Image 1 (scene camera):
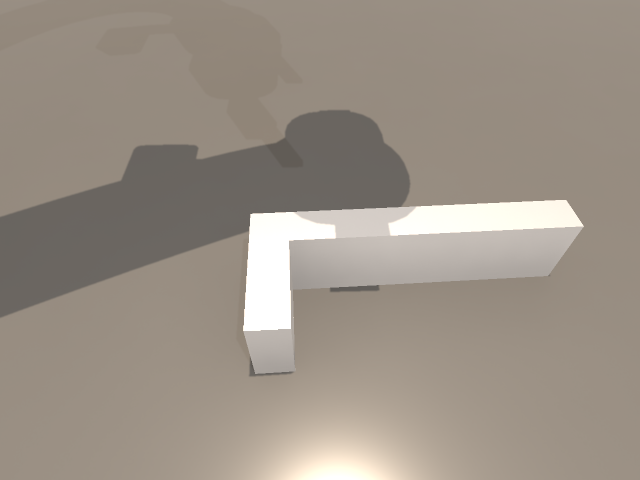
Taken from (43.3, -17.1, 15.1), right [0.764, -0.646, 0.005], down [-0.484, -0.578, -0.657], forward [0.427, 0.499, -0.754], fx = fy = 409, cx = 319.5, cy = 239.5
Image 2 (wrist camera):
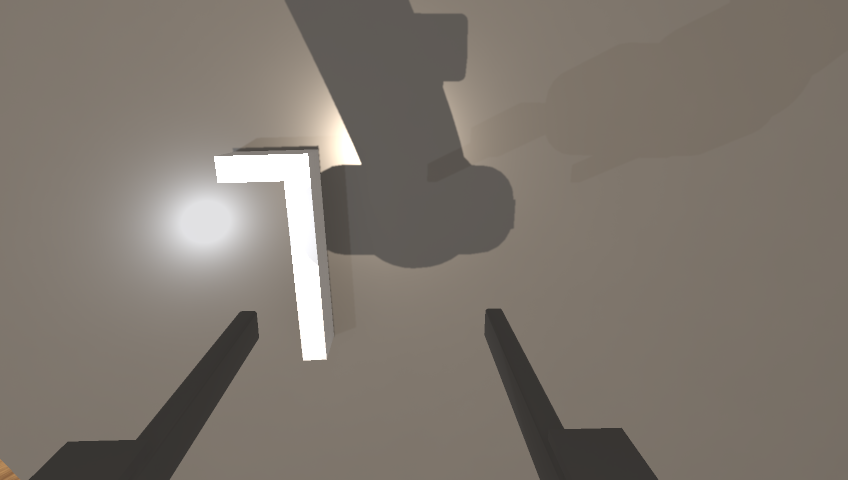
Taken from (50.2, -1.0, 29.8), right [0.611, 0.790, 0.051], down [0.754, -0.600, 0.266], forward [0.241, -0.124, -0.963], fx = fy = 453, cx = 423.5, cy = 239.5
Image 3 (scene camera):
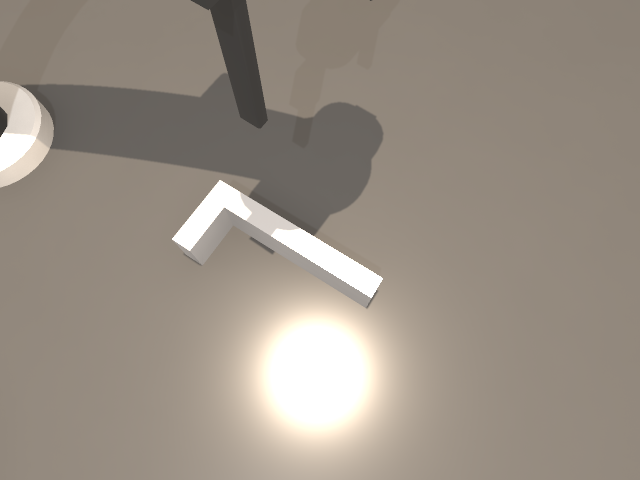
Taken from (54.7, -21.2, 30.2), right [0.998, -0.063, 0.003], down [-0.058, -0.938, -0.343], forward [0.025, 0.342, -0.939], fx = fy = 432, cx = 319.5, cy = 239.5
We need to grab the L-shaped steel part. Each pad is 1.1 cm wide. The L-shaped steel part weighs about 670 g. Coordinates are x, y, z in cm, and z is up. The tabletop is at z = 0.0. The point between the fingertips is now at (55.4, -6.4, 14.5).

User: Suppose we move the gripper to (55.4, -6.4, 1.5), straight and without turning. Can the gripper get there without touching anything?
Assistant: No.
